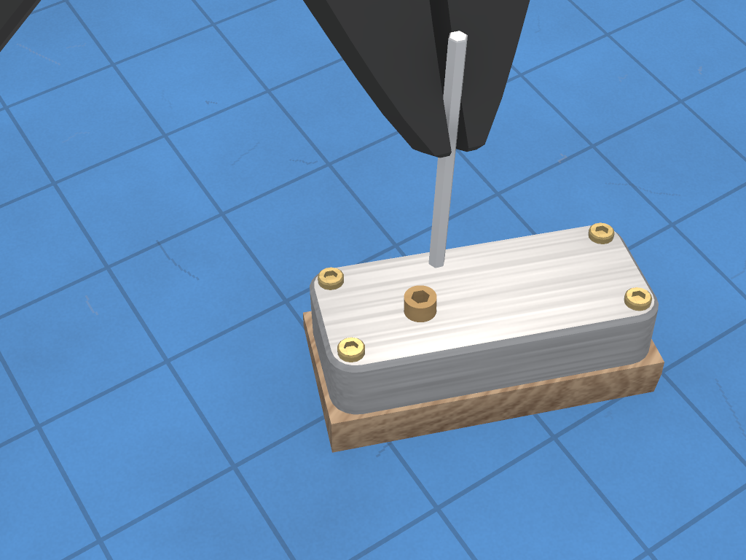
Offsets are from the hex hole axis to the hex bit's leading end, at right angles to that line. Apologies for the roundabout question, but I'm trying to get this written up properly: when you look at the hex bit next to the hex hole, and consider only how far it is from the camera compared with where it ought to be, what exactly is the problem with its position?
It's too close to the camera
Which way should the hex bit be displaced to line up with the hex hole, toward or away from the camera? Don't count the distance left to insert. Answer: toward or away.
away
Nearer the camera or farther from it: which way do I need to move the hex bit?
Farther from it.
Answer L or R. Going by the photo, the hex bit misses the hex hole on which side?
R
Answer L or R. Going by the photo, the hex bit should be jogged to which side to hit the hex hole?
L
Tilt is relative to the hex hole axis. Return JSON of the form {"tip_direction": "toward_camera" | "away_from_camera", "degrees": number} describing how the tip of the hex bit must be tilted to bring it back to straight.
{"tip_direction": "toward_camera", "degrees": 3.7}
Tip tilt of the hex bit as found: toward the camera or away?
As found, the tip is tilted 3.7° away from the camera.
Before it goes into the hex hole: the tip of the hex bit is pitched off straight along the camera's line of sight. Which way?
Away from the lens
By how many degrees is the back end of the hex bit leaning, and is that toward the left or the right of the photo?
2.5°, toward the right.
